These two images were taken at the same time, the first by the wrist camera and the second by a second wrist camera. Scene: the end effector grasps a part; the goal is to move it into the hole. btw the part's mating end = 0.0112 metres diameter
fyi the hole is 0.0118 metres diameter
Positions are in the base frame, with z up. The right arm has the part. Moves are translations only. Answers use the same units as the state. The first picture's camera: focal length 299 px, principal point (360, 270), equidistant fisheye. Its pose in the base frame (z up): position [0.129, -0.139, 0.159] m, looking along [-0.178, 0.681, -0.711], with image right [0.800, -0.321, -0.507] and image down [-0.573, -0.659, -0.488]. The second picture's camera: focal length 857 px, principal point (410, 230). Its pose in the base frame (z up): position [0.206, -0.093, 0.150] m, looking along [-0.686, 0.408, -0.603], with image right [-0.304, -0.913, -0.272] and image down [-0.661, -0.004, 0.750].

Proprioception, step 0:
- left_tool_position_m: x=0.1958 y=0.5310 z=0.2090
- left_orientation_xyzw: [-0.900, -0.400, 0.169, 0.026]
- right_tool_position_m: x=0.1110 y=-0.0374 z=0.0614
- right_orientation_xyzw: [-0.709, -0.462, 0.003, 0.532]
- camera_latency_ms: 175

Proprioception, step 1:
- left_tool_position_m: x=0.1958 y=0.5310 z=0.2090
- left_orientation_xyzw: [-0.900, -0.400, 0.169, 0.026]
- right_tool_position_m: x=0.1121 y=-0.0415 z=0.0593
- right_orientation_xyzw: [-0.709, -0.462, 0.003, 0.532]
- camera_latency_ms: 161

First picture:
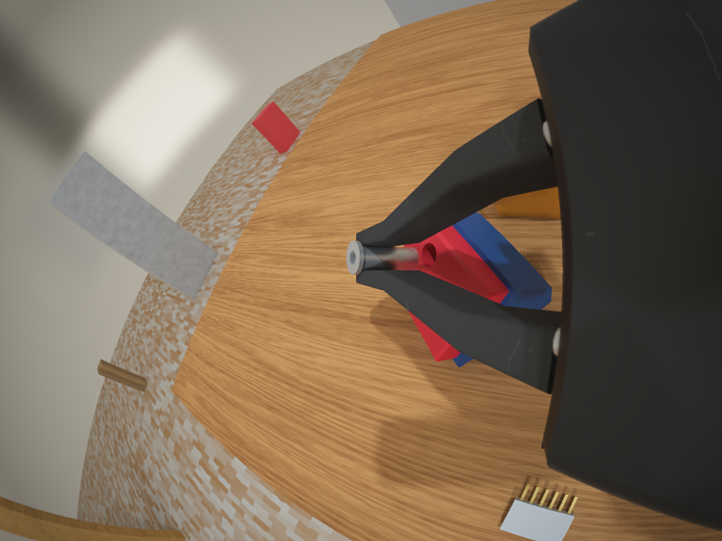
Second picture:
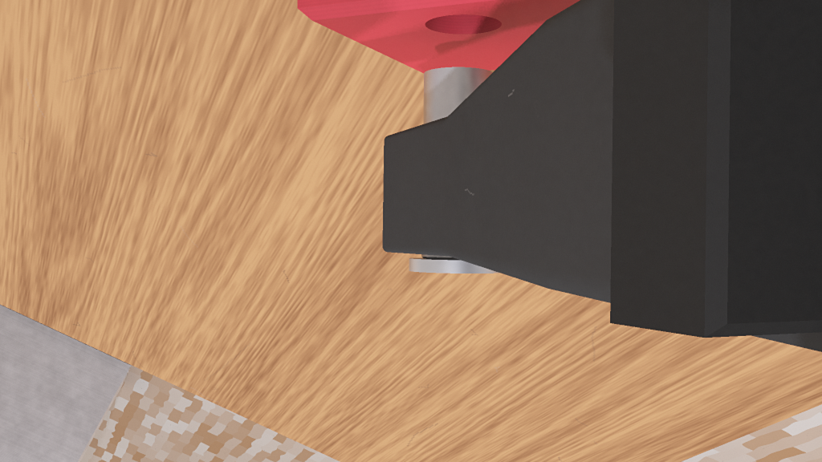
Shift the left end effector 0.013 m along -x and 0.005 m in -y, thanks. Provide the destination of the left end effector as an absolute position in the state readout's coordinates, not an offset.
x=0.1828 y=0.5260 z=0.2090
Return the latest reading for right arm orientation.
[-0.709, -0.462, 0.003, 0.532]
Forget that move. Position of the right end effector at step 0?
x=0.1110 y=-0.0374 z=0.0614
